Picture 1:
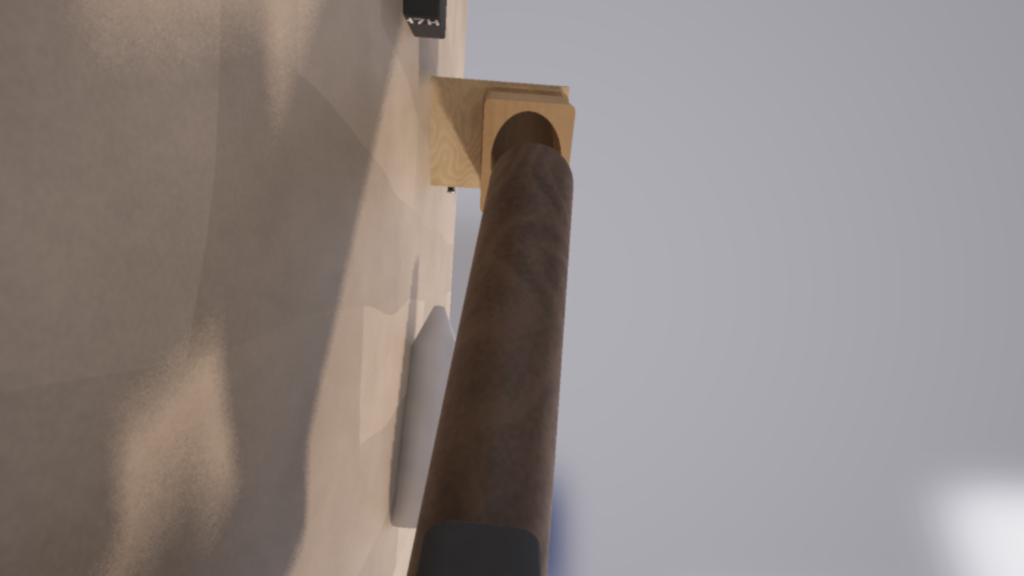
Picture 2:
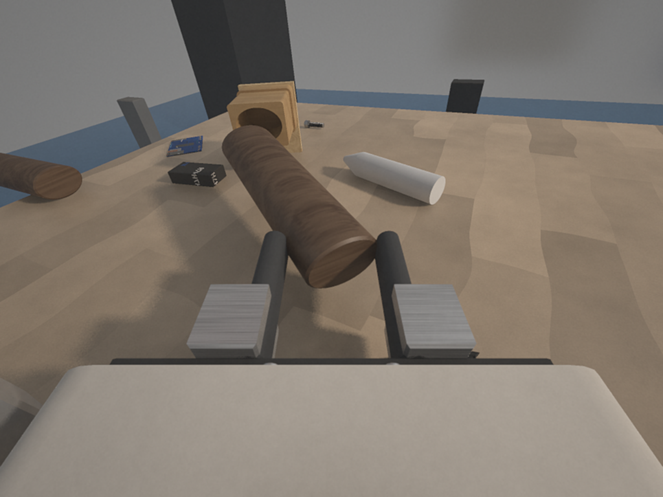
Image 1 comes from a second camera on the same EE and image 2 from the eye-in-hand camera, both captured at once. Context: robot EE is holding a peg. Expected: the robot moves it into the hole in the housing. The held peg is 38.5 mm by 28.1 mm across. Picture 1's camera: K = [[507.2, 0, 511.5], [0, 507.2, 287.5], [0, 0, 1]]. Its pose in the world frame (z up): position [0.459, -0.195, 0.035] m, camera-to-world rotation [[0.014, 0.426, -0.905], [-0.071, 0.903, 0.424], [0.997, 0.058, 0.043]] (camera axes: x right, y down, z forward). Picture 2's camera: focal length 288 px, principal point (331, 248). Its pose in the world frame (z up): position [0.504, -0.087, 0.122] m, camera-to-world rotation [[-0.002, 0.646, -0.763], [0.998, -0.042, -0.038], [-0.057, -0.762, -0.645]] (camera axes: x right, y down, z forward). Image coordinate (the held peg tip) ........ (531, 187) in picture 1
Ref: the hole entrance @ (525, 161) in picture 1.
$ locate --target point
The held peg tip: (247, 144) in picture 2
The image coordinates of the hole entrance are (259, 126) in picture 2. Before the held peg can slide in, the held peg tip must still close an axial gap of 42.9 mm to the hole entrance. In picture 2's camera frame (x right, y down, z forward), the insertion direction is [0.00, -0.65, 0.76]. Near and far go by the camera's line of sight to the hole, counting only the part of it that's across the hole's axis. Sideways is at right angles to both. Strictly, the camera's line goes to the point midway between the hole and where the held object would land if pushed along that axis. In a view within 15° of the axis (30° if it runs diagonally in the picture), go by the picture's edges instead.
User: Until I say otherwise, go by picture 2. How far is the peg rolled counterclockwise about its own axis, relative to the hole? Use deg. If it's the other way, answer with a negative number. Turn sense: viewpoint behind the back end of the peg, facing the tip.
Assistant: -3
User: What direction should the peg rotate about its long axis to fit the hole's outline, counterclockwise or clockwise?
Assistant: counterclockwise
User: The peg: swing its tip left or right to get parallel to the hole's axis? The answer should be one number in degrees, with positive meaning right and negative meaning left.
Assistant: +25
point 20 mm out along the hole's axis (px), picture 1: (527, 172)
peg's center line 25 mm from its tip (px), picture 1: (523, 243)
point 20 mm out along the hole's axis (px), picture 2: (254, 134)
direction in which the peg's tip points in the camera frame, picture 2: [-0.49, -0.61, 0.62]
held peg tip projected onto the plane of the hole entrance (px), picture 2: (259, 125)
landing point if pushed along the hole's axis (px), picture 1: (526, 161)
